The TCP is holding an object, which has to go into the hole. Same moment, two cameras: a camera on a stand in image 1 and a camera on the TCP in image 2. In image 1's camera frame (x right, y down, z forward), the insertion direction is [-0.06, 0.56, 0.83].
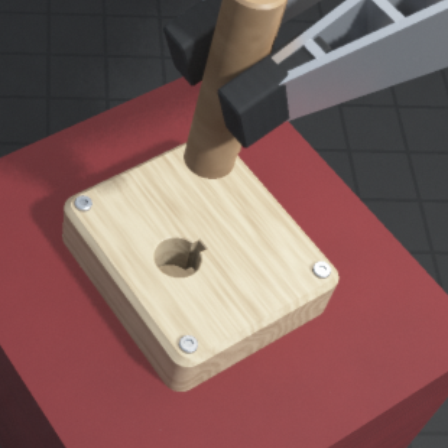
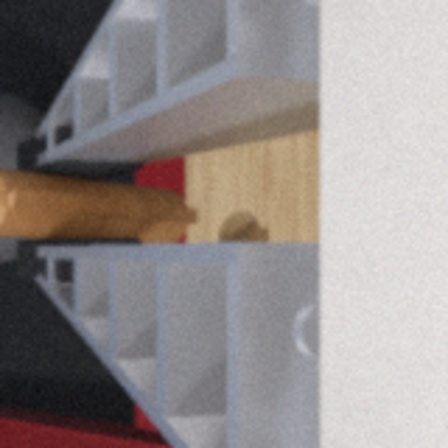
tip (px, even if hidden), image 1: (208, 161)
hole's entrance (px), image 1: (177, 256)
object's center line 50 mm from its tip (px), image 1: (249, 15)
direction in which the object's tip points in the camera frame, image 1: [-0.10, 0.59, 0.80]
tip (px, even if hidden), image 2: (167, 217)
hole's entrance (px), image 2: (238, 235)
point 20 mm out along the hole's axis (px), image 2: (191, 233)
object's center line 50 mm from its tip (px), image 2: (14, 203)
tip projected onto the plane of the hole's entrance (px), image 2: (259, 222)
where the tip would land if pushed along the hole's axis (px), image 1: (189, 239)

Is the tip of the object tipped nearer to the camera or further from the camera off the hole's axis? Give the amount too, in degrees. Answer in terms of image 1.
nearer, 3.0°

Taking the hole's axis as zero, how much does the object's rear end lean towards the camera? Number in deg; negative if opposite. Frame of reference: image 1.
-3.0

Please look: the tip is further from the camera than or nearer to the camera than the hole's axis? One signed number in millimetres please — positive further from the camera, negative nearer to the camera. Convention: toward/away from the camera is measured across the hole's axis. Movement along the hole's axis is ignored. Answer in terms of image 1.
7

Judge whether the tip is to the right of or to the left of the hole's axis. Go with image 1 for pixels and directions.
right
